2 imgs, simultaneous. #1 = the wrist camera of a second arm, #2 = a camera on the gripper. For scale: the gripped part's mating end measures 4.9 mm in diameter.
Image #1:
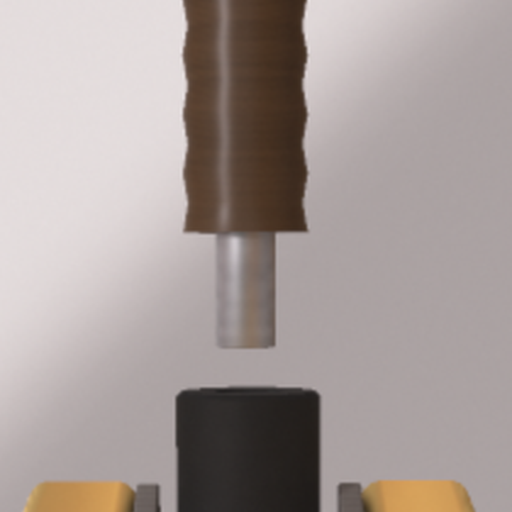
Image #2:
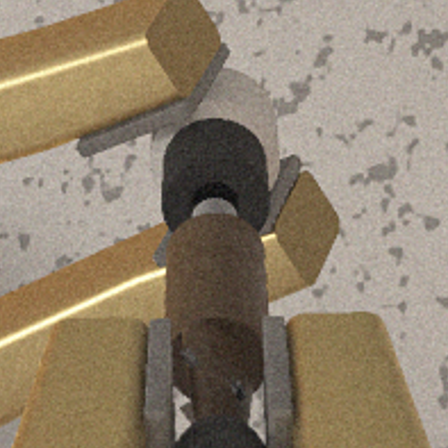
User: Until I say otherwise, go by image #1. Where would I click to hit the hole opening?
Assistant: (248, 390)

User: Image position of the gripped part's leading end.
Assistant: (245, 347)

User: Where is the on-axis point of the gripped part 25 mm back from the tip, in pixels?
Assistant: (244, 39)

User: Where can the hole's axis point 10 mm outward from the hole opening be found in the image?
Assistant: (247, 268)

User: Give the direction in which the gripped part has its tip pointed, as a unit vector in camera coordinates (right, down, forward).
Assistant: [0.00, 1.00, 0.05]

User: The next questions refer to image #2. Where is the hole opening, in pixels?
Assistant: (215, 205)

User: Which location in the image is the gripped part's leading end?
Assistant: (214, 217)

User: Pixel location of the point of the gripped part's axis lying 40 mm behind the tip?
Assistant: (218, 414)

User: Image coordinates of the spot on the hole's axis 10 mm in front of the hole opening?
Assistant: (216, 246)

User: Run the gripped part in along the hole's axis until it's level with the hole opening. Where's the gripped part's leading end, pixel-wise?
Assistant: (214, 203)

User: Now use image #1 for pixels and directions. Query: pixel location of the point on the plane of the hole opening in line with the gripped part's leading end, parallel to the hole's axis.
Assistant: (245, 390)

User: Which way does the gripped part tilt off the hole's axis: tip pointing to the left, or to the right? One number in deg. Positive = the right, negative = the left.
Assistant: -0.1

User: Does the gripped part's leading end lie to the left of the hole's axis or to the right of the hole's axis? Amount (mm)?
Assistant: Left, 0.2 mm

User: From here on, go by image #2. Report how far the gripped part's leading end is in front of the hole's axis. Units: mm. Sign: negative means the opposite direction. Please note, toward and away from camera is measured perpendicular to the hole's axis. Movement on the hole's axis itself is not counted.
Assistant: 0.2
